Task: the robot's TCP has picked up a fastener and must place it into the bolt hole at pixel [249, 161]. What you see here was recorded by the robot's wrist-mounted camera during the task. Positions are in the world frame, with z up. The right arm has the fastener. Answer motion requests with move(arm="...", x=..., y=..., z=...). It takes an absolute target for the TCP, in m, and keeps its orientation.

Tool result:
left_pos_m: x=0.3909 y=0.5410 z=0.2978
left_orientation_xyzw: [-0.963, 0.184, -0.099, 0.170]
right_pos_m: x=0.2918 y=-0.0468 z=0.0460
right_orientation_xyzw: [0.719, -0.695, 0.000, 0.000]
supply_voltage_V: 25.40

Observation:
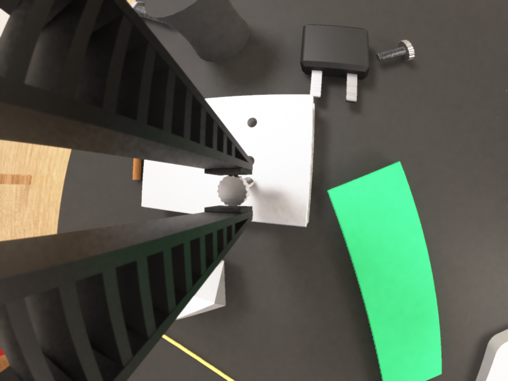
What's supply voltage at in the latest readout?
25.40 V
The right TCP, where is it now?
x=0.2918 y=-0.0468 z=0.0460
